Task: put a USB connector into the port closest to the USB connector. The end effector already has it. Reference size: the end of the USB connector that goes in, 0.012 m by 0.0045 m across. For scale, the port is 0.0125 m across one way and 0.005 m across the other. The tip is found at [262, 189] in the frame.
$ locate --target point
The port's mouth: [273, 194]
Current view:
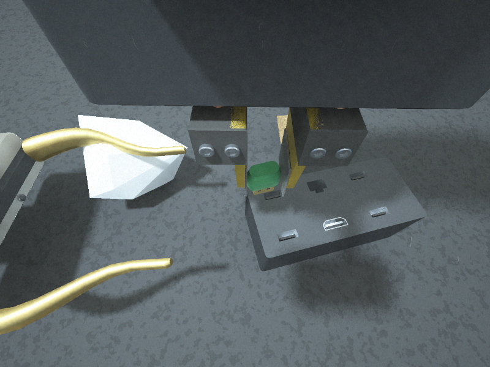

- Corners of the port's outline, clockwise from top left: [263, 193], [280, 189], [283, 196], [265, 200]
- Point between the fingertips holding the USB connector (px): [263, 176]
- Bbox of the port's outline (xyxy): [263, 189, 283, 200]
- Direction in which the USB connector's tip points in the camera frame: [0.05, 0.34, 0.94]
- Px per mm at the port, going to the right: 1.5
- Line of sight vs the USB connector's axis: 18°
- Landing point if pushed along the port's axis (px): [260, 201]
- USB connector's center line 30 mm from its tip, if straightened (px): [267, 159]

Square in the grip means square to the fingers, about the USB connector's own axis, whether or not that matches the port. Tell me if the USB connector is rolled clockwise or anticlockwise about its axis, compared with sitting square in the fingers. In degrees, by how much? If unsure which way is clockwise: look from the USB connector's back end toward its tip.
Anticlockwise, 14°

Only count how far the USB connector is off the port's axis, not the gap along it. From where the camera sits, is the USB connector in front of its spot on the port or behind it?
in front

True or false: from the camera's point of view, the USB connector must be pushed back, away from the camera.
True

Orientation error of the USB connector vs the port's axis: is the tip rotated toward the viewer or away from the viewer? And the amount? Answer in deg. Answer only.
Away, 11°

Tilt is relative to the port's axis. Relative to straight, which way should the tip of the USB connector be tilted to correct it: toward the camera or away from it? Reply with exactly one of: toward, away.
toward
